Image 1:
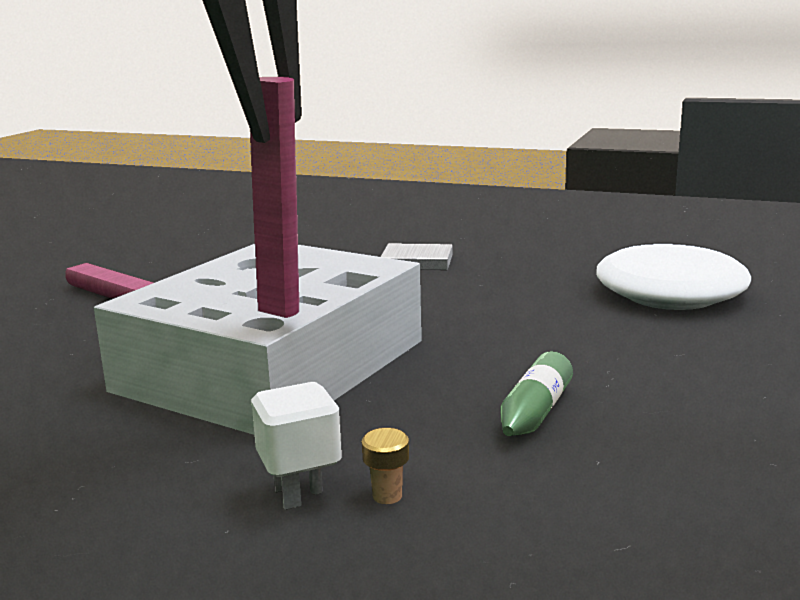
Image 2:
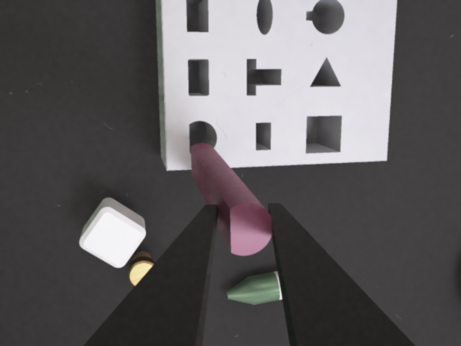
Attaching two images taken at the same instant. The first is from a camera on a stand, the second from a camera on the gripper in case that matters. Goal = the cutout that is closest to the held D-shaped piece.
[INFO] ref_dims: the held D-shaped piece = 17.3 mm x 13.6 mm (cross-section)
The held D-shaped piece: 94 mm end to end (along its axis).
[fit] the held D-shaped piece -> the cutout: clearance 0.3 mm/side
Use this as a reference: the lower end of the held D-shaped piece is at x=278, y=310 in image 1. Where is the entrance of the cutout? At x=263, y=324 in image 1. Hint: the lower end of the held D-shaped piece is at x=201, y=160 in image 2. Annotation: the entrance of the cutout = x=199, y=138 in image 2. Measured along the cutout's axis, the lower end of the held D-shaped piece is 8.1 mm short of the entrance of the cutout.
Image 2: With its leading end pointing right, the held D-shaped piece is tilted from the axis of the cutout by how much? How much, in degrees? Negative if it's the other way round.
0

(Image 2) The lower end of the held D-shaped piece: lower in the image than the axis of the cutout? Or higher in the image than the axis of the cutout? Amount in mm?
lower, 10 mm

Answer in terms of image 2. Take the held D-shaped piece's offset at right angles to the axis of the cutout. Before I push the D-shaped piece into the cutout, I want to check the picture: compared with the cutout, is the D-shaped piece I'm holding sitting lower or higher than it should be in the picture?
lower

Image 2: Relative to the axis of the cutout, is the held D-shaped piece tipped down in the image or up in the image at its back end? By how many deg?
down, 3 degrees

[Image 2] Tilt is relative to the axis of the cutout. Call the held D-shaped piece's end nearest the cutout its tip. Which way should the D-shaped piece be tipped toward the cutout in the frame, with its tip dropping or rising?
dropping

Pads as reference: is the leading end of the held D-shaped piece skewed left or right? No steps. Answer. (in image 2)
left
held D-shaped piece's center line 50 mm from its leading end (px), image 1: x=274, y=193
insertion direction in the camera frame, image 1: [0.03, 0.94, 0.33]
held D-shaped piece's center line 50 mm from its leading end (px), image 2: x=219, y=189
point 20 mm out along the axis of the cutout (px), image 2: x=205, y=144
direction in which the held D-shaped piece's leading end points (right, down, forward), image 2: [-0.21, -0.25, 0.95]
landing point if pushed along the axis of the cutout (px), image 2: x=198, y=157
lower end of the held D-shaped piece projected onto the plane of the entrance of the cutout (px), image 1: x=280, y=329

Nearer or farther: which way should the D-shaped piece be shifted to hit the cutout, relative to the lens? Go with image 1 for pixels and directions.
Farther

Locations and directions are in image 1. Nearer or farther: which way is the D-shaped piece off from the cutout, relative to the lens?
Nearer

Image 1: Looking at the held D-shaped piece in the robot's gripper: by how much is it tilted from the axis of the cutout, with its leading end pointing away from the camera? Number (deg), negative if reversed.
2
